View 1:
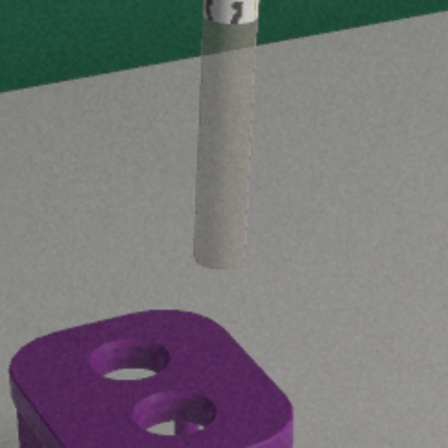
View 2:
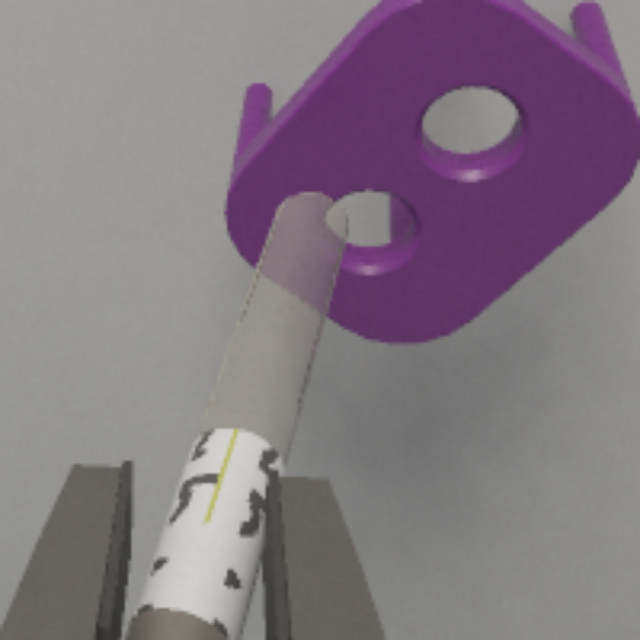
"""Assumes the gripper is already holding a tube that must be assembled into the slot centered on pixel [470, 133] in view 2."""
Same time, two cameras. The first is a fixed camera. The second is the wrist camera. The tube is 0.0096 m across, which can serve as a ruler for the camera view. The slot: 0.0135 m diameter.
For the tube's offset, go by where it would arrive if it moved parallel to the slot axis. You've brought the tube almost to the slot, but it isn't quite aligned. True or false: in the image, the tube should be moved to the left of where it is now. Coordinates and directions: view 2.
False
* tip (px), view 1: (218, 260)
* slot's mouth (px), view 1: (174, 412)
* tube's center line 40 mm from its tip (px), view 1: (228, 52)
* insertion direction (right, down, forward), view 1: [0.05, 0.84, 0.54]
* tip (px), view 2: (312, 220)
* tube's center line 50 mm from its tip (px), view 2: (230, 486)
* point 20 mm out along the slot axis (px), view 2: (480, 211)
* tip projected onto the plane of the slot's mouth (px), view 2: (318, 139)
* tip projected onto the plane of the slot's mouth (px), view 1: (221, 358)
